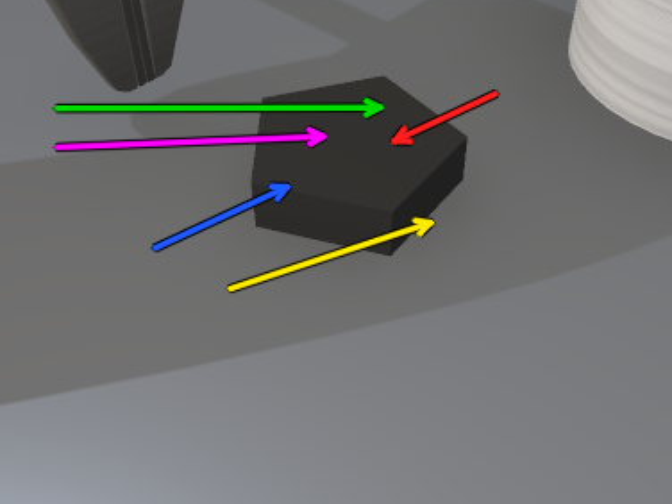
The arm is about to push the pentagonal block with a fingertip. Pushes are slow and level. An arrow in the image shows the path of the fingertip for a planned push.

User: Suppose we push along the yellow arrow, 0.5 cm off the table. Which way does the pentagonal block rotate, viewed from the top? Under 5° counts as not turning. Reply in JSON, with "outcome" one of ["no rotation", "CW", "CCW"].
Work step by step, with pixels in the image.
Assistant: The push goes from (230, 288) to (430, 222).
In the image, it goes mostly right.
The center of mass is at (351, 159).
The push's line passes below the center of mass.
Pushing right, below the center of mass, turns it counterclockwise.
Answer: {"outcome": "CCW"}
